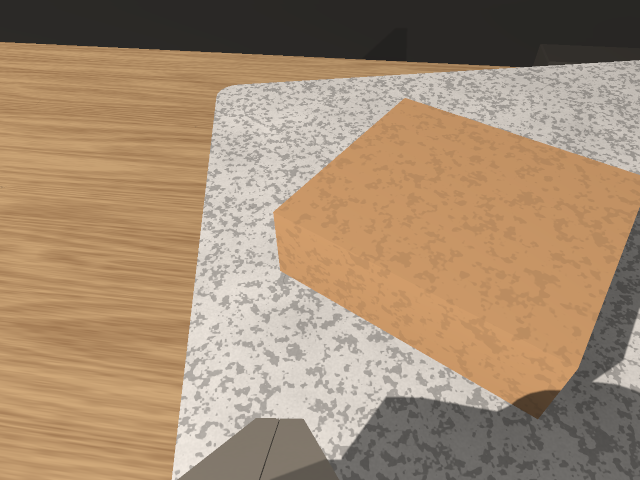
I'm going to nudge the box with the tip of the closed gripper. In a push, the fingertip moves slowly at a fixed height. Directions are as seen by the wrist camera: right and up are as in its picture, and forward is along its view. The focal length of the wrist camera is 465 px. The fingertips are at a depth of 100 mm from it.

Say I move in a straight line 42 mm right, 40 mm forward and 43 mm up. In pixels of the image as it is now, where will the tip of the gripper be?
(431, 246)

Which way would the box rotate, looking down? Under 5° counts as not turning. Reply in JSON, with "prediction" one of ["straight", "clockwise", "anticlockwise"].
{"prediction": "straight"}

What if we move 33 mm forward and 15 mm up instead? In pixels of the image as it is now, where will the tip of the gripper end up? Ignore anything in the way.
(290, 346)

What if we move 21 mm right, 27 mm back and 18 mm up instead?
(401, 410)

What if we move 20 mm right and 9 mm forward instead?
(369, 431)
